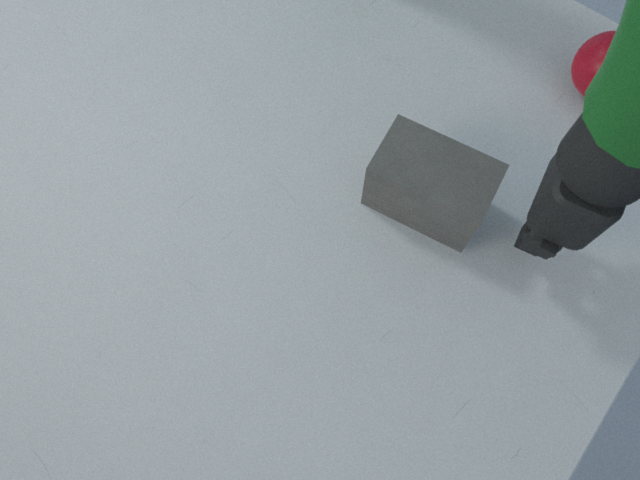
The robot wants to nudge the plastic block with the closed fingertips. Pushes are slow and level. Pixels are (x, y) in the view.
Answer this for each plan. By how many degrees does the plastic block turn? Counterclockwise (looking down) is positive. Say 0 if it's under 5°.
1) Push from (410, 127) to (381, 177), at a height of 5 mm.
44
